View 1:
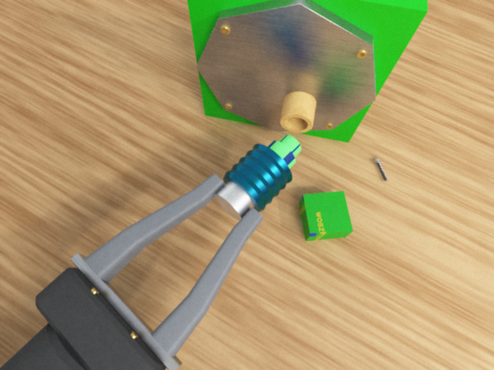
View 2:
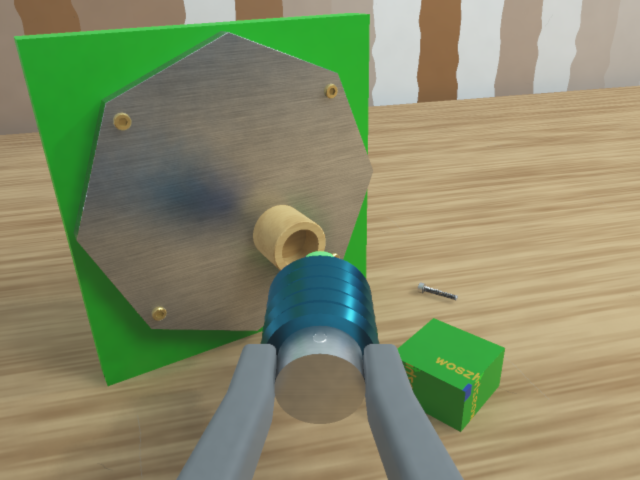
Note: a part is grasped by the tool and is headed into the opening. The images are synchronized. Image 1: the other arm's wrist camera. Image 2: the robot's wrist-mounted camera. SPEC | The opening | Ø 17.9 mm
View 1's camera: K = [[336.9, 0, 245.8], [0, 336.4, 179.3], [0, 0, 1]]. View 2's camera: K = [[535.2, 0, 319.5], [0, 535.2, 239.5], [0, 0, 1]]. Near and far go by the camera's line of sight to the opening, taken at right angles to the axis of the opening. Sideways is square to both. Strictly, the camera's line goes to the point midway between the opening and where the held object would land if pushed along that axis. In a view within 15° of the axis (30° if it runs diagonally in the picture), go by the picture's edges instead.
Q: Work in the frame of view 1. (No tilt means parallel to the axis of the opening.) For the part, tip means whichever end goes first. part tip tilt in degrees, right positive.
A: 31
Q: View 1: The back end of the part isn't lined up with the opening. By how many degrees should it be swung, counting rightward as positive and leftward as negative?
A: +31°
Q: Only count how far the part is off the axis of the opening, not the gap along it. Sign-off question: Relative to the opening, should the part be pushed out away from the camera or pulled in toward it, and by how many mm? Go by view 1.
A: In toward the camera, 2.2 mm
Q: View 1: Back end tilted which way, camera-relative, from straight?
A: Toward the camera.
